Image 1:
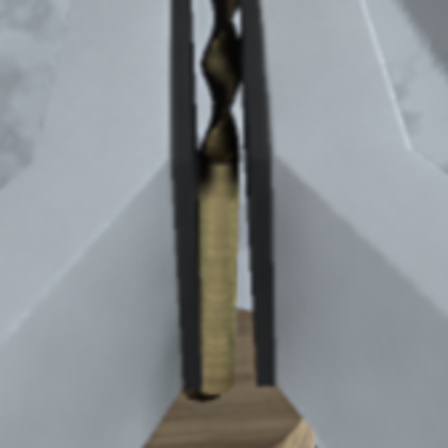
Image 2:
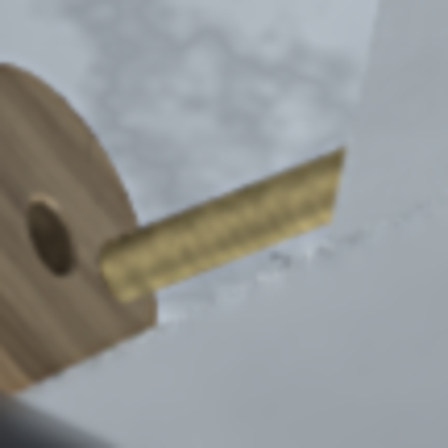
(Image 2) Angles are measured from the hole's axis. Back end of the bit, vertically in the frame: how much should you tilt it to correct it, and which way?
2°, up

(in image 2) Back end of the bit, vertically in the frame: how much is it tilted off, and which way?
2°, down

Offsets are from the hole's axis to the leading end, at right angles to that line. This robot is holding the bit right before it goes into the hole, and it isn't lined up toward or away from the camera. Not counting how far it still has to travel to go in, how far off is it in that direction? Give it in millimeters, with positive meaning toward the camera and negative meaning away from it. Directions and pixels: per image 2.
+2.5 mm

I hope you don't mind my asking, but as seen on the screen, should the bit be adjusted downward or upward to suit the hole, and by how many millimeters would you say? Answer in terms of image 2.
Upward, 2.7 mm
